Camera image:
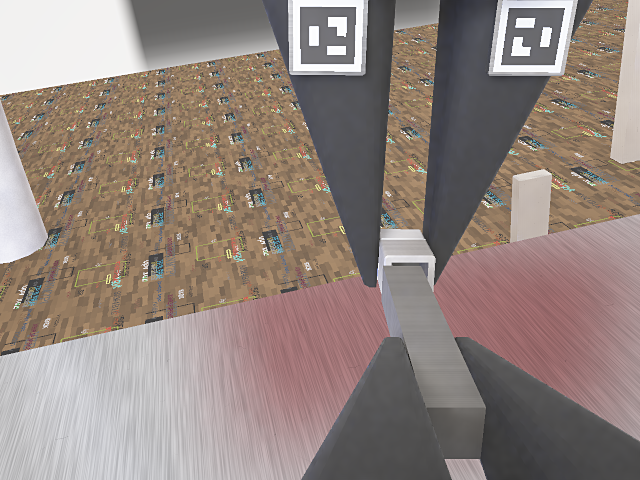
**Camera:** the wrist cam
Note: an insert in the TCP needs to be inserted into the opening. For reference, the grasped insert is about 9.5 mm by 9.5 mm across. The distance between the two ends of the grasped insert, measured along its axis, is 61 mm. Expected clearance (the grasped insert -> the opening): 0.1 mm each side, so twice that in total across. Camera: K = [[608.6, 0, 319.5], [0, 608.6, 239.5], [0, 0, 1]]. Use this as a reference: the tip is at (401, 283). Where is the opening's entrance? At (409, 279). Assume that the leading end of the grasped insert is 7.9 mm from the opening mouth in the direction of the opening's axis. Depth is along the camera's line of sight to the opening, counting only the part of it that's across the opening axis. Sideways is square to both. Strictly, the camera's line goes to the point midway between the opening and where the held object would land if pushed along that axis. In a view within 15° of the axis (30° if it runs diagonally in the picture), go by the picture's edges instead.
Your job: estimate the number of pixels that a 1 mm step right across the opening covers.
3.8

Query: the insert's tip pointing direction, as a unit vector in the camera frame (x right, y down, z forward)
[-0.01, -0.32, 0.95]

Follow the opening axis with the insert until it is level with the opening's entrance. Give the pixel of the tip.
(397, 271)

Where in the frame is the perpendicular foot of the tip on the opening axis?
(413, 291)

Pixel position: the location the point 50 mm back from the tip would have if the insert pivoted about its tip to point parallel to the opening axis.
(439, 394)

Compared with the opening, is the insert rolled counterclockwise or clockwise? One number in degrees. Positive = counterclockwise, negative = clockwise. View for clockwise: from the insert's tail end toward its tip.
0

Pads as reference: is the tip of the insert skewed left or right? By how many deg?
0 deg

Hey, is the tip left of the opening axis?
yes

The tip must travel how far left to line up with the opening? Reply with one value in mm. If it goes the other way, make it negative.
-2.2

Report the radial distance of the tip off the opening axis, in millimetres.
4.0 mm
